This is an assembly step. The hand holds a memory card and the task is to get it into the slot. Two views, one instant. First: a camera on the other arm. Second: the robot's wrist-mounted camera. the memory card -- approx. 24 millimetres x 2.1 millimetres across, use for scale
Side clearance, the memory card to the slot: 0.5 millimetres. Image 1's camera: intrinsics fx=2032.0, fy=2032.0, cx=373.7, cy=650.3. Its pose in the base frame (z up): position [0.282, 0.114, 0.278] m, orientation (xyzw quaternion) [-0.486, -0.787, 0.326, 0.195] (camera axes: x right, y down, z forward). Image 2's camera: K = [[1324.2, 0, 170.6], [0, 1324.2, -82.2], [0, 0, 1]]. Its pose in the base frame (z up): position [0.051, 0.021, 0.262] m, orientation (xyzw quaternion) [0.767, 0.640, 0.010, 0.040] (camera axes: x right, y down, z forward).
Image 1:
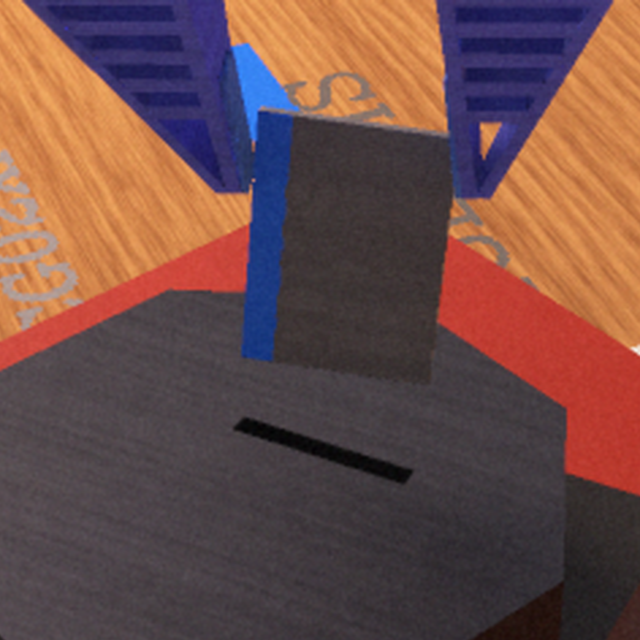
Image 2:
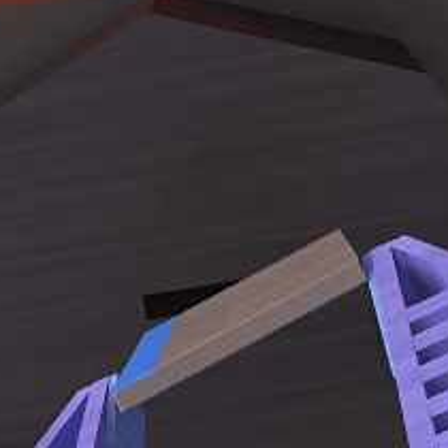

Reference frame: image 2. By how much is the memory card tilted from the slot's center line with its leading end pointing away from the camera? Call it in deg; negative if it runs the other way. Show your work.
Leading end at [246, 289]
30 mm back along its center line: [241, 332]
If it were straight, that would be at [254, 412]
The difference has a component of 76.4 px closer to the camera
At about 11.24 px/mm, that's 76.4 / 11.24 = 6.8 mm
Its tail end leans asin(6.8 / 30) = 13° that way, so its leading end points farther from the camera
Final answer: 13

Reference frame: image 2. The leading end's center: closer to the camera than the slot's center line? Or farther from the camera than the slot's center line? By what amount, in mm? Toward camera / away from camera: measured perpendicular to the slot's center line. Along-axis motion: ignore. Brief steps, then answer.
Image 2: leading end at [246, 289], slot at [249, 290]
Image 1: leading end at [336, 368], slot at [322, 449]
Let g be the gap along the axis, d the offset away from image 2's camera, and s the offset to the right in image 2
s ≈ -0.3 mm
In image 2 it looks -0.2 mm out along the axis: 0.34 g + 0.94 d = -0.2
In image 1 it looks 10.2 mm out along the axis: 0.77 g - 0.52 d - 0.37 s = 10.2
Solving: g = 10.4 mm, d = -4.0 mm
Final answer: 4.0 mm closer

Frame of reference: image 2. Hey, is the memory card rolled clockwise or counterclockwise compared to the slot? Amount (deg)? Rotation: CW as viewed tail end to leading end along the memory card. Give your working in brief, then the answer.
Across its leading end, its midline runs from [149, 341] to [343, 237]
Matched to the slot, that would run from [138, 307] to [355, 271]
So it's rolled about 18° counterclockwise
Final answer: 18° counterclockwise
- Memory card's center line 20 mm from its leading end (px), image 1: [350, 218]
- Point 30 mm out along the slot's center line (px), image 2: [256, 403]
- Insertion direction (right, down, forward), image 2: [0.04, -0.07, 1.00]
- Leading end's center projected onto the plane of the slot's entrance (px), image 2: [244, 257]
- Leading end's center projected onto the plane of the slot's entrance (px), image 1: [337, 432]
